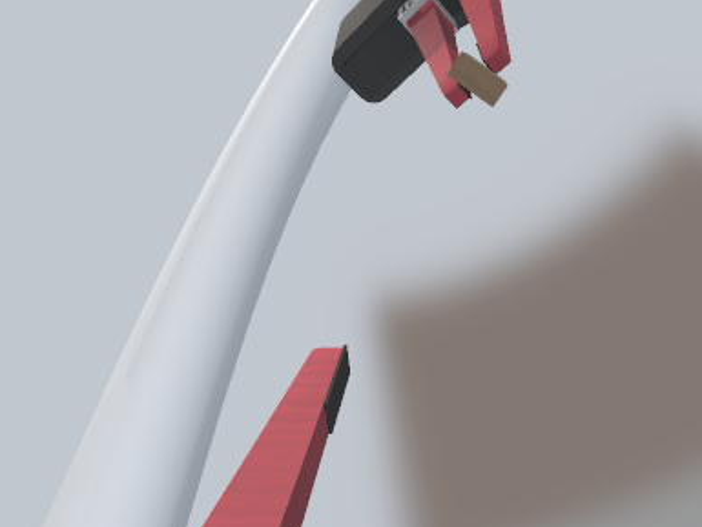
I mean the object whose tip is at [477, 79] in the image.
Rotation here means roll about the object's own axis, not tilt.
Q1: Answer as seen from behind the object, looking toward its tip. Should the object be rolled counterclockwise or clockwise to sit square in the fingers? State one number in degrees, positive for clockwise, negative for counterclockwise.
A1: -16
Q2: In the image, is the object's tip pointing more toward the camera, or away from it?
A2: toward
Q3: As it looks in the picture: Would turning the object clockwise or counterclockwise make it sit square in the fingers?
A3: clockwise
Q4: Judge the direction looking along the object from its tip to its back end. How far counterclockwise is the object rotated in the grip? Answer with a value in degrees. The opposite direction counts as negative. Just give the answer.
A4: 16
